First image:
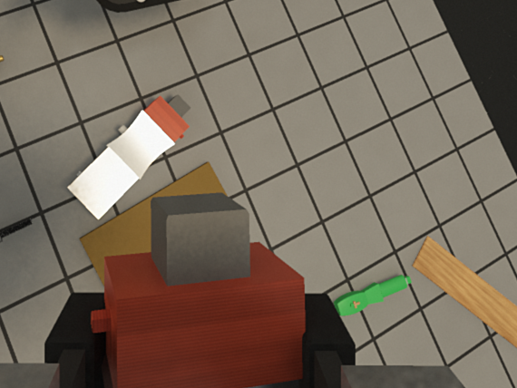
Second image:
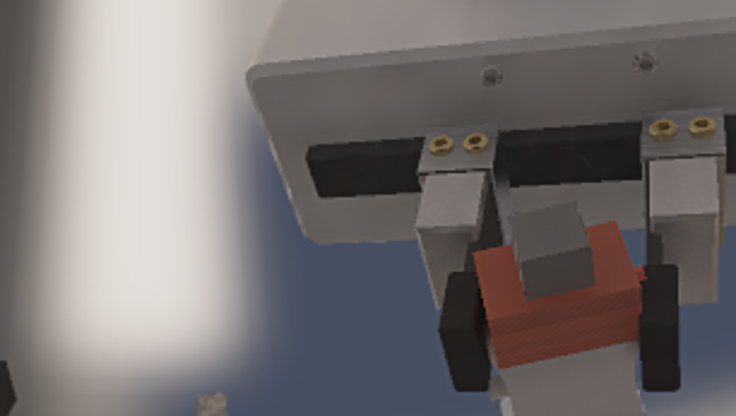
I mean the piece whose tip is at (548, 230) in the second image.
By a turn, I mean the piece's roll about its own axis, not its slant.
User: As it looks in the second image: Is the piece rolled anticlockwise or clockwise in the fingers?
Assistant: Anticlockwise
